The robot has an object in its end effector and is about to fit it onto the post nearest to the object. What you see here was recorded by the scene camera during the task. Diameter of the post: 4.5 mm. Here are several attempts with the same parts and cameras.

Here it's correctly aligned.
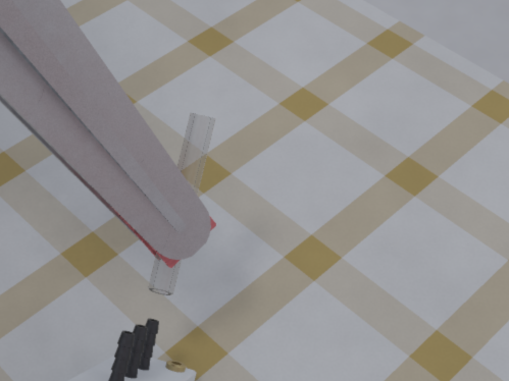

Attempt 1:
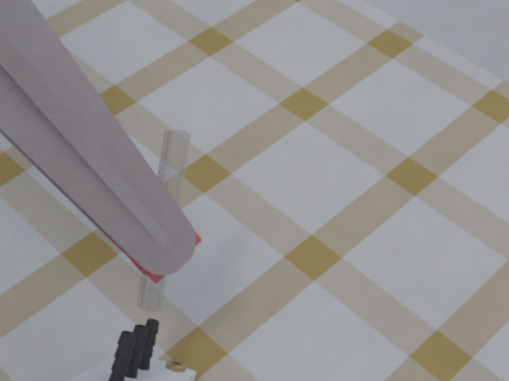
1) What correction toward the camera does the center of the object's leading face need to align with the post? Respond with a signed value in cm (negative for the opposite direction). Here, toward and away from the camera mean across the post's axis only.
0.20
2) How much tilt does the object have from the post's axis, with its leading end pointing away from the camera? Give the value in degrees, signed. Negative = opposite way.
4
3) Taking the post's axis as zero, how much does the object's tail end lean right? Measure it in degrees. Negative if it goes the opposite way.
-4
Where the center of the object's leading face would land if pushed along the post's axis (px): [146, 317]
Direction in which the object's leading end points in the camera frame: [-0.17, 0.98, 0.09]

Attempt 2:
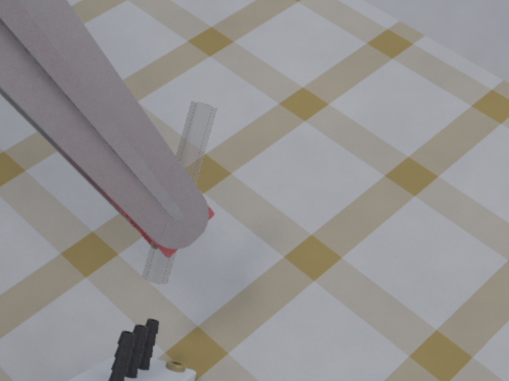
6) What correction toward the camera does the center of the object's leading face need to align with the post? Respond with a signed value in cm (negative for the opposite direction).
-0.24
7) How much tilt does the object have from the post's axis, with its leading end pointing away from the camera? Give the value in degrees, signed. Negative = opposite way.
5
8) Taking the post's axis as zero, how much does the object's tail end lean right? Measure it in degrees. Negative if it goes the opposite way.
2
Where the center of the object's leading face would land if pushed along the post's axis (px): [144, 320]
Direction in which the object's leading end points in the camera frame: [-0.28, 0.96, 0.11]

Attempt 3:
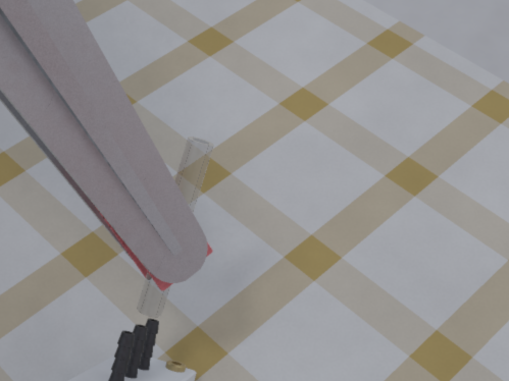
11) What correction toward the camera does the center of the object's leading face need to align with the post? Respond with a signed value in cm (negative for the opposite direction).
-0.06
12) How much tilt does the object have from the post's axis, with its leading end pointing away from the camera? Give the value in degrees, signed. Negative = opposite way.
9
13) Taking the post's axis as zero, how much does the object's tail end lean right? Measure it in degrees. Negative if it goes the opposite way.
3
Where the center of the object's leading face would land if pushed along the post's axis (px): [147, 319]
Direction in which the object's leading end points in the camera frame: [-0.29, 0.94, 0.18]

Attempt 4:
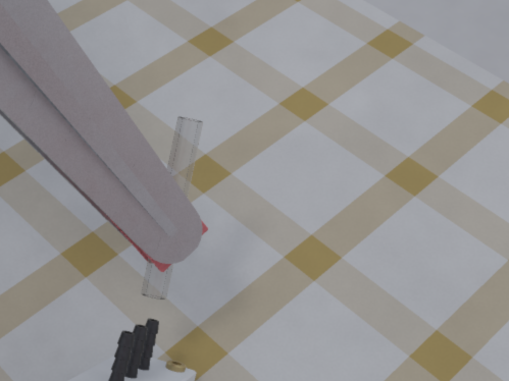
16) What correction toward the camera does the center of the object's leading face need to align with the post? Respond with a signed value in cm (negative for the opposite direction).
-0.07
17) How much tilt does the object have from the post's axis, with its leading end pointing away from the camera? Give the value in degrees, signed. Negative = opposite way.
-5
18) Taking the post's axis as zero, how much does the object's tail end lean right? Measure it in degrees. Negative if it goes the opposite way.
-2
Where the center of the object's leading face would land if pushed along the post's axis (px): [147, 319]
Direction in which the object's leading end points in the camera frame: [-0.20, 0.98, -0.06]

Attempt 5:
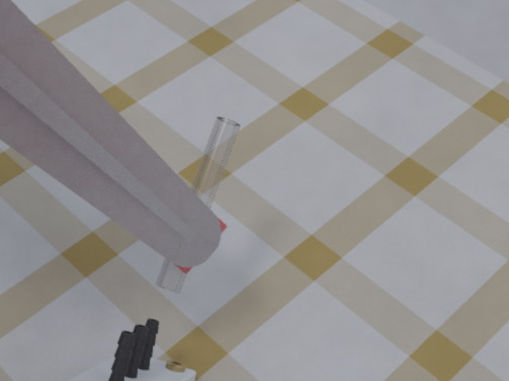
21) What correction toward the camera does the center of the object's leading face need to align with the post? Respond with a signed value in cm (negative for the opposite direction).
0.07
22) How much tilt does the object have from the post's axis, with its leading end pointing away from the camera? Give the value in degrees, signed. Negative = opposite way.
-9
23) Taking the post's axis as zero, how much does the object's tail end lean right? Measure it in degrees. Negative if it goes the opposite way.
7
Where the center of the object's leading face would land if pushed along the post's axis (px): [159, 321]
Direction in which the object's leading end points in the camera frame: [-0.34, 0.93, -0.13]

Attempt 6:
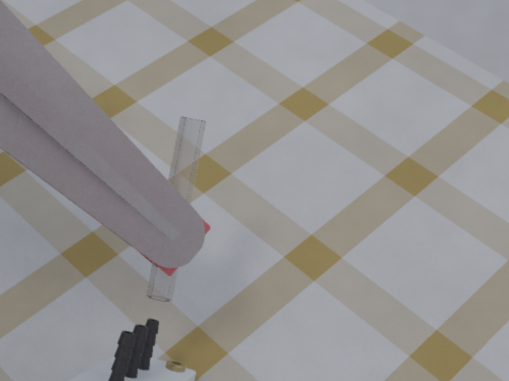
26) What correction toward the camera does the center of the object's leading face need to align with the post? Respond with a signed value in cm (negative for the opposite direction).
-0.26
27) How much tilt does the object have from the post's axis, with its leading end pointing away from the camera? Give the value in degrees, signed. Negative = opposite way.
-2
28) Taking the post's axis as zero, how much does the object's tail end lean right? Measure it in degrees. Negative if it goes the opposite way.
-3
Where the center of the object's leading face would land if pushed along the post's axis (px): [153, 322]
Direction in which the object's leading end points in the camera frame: [-0.19, 0.98, -0.01]

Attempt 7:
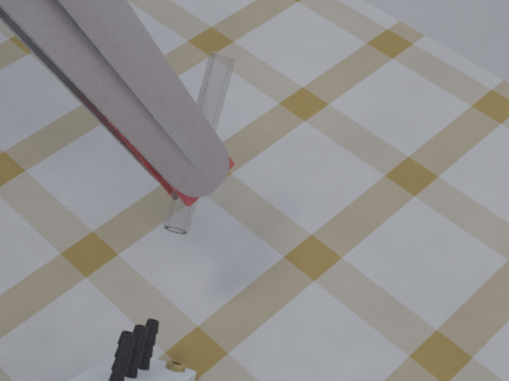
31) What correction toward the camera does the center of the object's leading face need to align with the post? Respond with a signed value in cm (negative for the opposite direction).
0.12
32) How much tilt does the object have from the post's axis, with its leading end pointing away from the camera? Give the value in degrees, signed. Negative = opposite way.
6
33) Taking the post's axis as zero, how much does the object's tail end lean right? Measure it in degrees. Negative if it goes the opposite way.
2
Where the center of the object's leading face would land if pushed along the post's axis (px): [153, 319]
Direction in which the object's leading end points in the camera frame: [-0.26, 0.96, 0.12]
